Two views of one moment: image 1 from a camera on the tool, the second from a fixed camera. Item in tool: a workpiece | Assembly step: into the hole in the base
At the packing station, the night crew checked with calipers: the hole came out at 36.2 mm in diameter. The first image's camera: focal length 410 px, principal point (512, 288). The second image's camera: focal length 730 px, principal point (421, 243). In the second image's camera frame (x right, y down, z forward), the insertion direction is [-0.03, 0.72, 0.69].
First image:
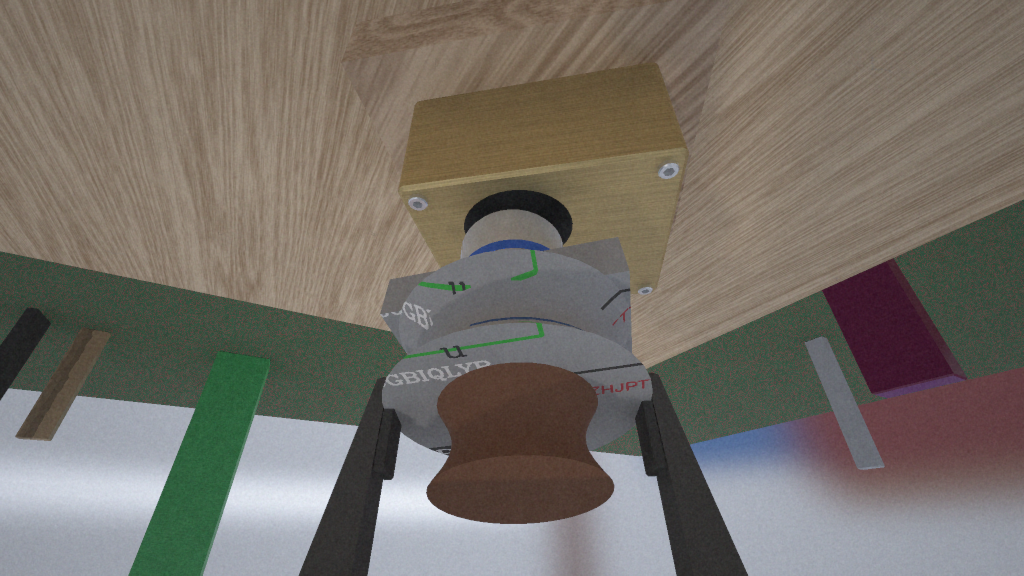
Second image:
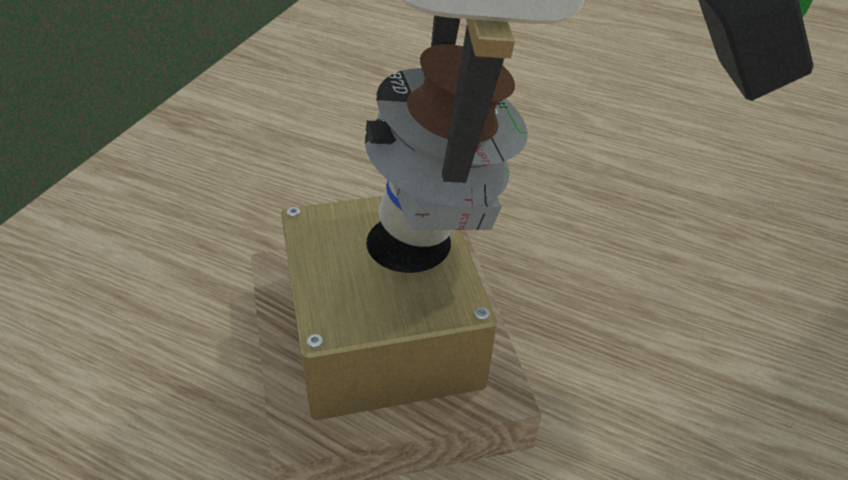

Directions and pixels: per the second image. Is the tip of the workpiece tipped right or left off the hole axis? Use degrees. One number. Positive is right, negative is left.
-14
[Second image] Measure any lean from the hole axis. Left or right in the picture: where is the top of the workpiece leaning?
Right
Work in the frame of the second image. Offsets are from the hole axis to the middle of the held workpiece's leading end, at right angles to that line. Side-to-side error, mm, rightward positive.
2.3 mm
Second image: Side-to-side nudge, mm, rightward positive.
-2.3 mm
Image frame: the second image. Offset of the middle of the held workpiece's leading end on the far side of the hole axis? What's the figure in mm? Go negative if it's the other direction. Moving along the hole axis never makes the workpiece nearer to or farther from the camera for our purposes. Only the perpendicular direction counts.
2.3
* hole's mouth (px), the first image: (518, 229)
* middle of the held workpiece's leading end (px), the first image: (512, 249)
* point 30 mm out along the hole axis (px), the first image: (519, 307)
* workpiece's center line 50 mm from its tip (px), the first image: (516, 388)
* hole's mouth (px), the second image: (408, 242)
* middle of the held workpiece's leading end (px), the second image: (414, 220)
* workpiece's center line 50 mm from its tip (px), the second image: (449, 124)
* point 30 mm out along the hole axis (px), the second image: (409, 187)
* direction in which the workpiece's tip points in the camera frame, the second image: [-0.26, 0.69, 0.67]
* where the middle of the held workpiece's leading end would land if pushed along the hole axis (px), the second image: (414, 238)
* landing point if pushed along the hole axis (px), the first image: (512, 224)
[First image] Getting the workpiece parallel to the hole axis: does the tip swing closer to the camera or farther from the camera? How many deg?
closer, 13°
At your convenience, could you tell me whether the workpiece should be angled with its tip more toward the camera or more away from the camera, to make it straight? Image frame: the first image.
Toward
